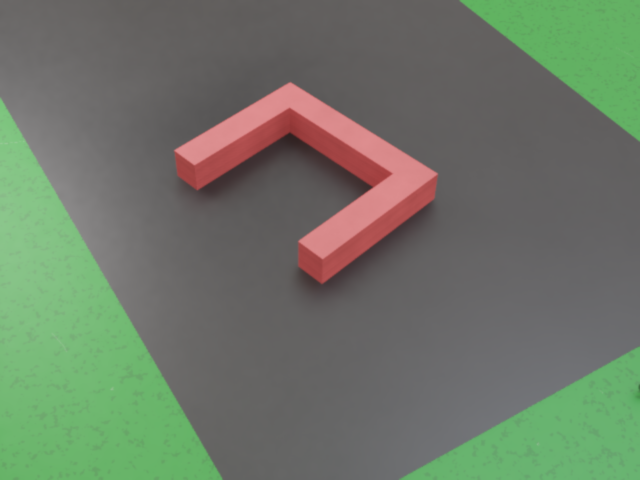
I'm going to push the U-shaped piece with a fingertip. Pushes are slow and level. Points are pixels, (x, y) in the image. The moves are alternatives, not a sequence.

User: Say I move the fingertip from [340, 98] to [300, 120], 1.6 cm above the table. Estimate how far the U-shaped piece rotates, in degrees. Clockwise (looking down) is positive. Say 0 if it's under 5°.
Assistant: -18

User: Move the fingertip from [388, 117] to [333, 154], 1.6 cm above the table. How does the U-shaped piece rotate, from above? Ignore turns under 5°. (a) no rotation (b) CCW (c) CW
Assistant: a
